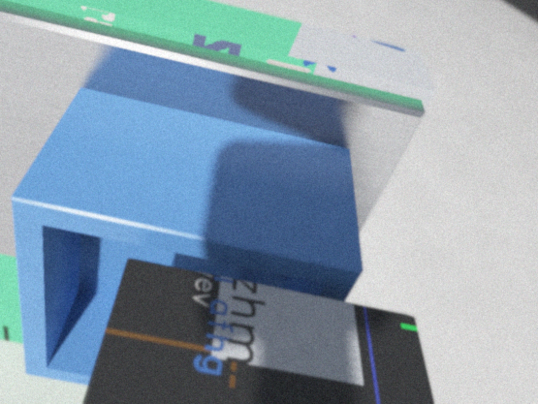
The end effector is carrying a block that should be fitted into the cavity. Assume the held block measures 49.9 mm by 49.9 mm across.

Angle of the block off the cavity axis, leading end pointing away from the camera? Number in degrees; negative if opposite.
+1

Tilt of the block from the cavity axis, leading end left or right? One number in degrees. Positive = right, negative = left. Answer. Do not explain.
-1

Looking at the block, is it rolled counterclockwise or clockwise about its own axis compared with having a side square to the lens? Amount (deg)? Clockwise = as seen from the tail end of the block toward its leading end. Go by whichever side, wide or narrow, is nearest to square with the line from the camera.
clockwise, 11°

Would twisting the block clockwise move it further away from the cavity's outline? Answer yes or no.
Yes

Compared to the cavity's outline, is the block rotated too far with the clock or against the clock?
with

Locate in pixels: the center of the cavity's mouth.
(169, 331)

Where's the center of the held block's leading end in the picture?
(240, 360)

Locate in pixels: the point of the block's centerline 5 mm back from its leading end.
(238, 385)

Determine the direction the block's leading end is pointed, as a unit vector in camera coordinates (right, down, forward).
[0.04, -0.57, 0.82]

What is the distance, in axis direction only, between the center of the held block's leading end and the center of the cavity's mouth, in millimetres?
4.9 mm

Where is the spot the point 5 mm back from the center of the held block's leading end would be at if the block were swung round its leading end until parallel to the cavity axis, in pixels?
(238, 386)

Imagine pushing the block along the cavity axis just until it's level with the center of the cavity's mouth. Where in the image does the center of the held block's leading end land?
(243, 336)
